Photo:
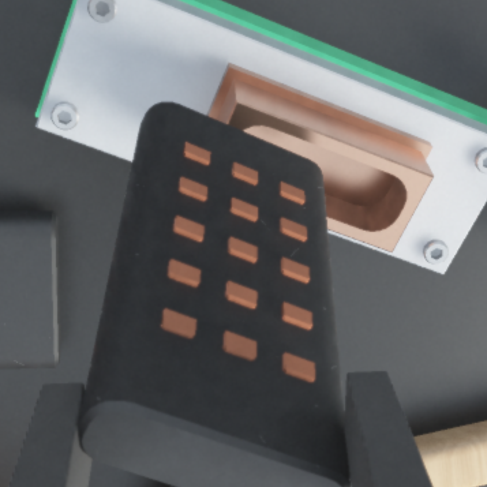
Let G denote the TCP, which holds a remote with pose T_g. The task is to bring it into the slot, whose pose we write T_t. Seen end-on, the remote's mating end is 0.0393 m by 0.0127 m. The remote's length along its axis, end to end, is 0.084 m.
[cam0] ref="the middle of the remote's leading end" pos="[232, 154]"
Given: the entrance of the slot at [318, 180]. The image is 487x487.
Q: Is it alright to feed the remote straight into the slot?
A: Not yet. Tilt the remote's back end 5° right and 8° to the near side, pivoting on its tip. Turn it 3° counterclockwise, as seen from its back end. Shift the remote 16.8 mm right and 13.7 mm to the far side. Then push it straight in.
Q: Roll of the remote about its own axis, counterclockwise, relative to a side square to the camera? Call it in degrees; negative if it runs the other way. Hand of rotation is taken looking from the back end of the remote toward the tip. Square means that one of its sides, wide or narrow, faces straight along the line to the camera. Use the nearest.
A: -22
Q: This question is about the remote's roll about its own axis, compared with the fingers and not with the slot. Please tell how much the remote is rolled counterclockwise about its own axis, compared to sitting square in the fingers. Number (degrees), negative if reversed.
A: -26
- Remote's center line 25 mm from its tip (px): [228, 224]
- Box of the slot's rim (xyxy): [226, 126, 406, 231]
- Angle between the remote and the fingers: 9°
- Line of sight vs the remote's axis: 31°
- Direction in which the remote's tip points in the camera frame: [0.01, -0.62, 0.79]
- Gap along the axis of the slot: 9.4 mm
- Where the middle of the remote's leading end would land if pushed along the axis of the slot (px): [230, 137]
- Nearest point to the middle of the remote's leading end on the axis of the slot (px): [322, 198]
